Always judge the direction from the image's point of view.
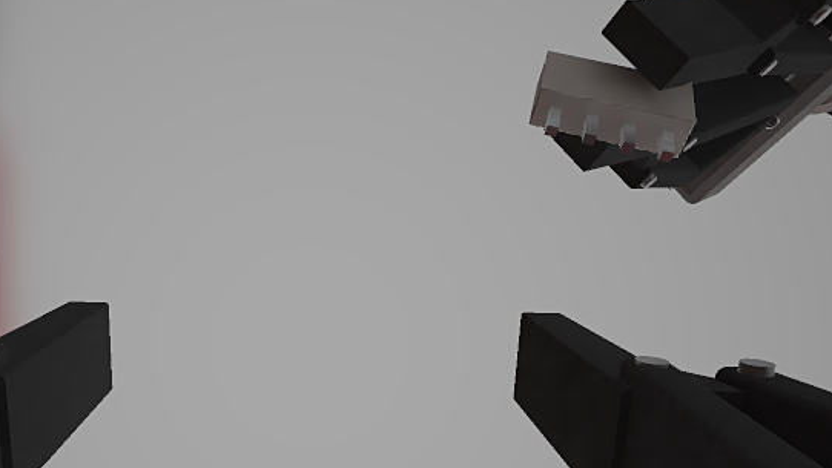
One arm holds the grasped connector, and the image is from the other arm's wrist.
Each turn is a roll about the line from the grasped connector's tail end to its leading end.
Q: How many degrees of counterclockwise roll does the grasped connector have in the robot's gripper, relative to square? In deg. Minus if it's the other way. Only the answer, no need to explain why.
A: 20
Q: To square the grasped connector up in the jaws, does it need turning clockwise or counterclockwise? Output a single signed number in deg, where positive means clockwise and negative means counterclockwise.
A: 20
